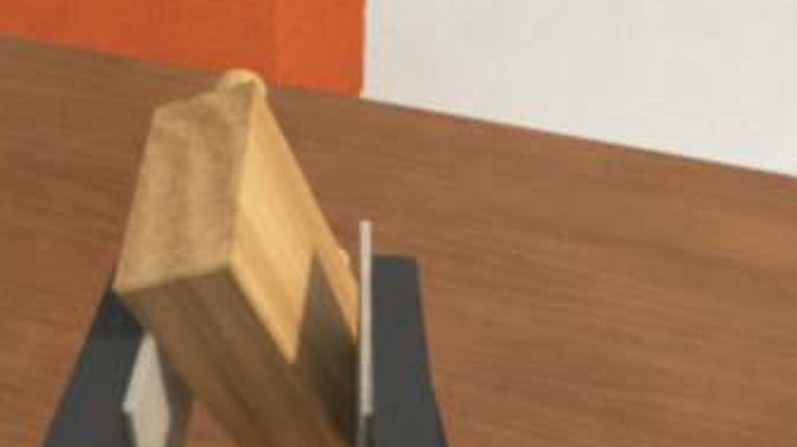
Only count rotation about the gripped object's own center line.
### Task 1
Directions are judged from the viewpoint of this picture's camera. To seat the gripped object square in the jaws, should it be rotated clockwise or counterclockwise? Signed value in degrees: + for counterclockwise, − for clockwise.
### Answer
-20
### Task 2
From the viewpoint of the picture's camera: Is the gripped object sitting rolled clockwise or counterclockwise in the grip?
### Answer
counterclockwise
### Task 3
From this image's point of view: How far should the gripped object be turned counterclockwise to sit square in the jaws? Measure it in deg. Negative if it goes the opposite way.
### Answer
-20
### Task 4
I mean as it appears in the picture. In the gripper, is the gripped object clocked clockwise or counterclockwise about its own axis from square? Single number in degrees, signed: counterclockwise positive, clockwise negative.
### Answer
20
